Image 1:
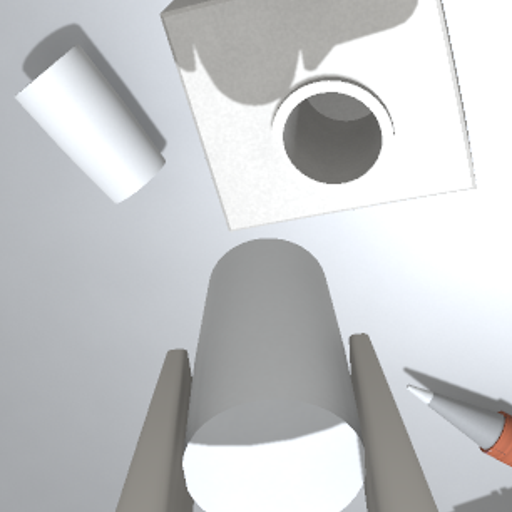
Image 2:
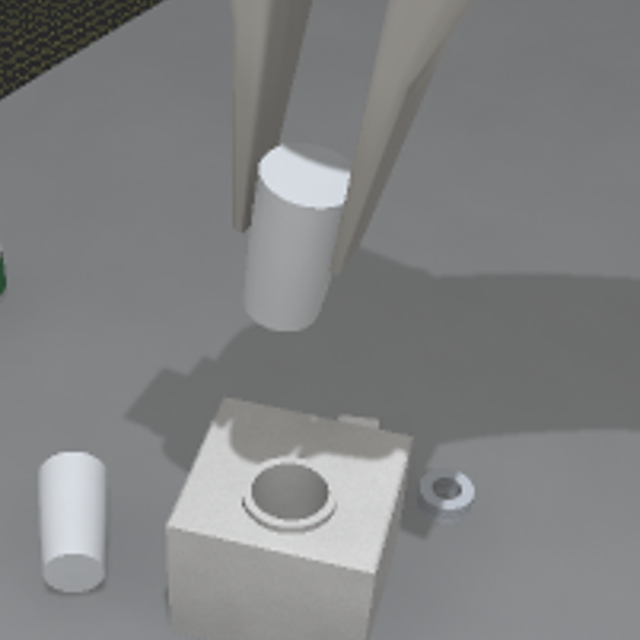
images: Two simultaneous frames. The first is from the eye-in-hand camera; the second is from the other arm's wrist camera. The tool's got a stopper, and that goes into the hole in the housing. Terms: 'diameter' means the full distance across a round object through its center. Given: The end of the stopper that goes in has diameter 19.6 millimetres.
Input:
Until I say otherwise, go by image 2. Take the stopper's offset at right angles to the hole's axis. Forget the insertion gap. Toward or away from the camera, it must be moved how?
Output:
Toward the camera
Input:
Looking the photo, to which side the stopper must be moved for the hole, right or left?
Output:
Right
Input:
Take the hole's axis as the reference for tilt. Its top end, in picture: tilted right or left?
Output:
right
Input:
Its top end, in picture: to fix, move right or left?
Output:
left
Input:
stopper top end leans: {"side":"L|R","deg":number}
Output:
{"side":"R","deg":7}
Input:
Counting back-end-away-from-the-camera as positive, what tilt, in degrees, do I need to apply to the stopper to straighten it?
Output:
6 degrees
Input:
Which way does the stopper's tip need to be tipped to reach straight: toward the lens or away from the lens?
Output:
Toward the lens, by 6°.
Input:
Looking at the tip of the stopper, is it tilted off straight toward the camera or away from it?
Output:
Away
